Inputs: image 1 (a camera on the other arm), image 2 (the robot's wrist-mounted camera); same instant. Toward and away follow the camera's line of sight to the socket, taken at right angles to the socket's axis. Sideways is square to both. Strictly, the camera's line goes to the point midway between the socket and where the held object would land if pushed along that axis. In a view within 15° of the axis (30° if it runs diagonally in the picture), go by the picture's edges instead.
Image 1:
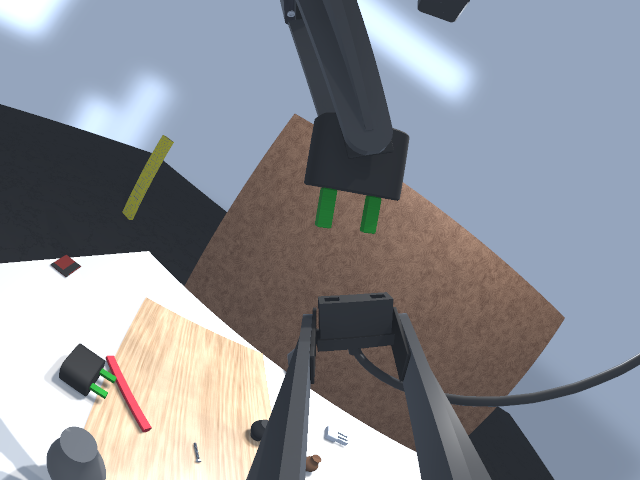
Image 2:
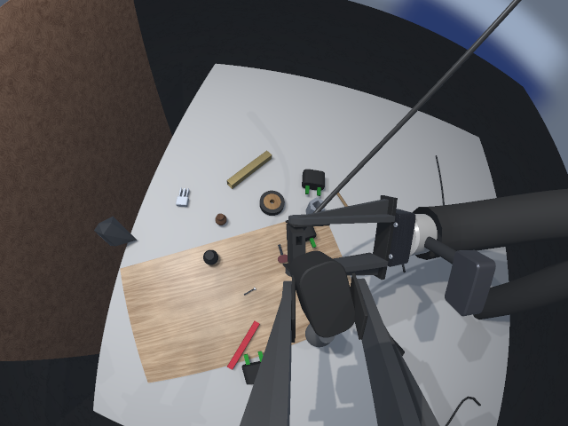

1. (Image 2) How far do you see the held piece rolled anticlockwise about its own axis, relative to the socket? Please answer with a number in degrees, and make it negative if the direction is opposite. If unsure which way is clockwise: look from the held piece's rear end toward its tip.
14
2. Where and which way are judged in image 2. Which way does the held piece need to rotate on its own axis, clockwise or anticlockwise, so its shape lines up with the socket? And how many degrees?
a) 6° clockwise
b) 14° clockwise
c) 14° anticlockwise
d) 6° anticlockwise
b
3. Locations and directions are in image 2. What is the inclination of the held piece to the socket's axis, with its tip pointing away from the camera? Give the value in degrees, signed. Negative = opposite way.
9
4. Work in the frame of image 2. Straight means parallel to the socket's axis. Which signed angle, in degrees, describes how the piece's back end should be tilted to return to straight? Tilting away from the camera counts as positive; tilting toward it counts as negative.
+9°
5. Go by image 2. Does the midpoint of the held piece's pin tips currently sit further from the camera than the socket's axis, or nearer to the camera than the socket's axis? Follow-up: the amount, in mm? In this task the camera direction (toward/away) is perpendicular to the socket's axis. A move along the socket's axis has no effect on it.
4.2 mm further
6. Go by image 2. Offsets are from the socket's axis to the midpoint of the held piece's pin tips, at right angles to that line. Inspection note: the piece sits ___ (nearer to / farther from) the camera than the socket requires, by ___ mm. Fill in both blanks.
Farther from, 4.2 mm
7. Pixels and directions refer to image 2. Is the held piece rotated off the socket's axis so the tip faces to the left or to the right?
left
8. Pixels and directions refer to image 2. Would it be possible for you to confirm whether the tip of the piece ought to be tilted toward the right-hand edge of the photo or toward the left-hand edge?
It ought to be tilted toward the right-hand edge.
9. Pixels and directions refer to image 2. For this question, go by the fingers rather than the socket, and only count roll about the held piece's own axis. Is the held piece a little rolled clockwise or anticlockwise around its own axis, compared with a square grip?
anticlockwise
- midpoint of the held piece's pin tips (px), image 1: (345, 230)
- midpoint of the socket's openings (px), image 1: (355, 297)
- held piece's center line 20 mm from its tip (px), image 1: (353, 185)
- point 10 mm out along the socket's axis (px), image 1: (355, 277)
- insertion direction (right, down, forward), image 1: [0.02, 0.99, 0.15]
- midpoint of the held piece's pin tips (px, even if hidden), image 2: (308, 277)
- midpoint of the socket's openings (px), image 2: (299, 253)
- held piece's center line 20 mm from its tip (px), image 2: (316, 286)
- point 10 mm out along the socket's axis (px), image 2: (301, 258)
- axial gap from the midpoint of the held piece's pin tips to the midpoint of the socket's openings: 32.2 mm
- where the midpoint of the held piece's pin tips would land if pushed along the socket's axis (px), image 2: (299, 258)
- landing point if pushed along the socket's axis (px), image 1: (346, 298)
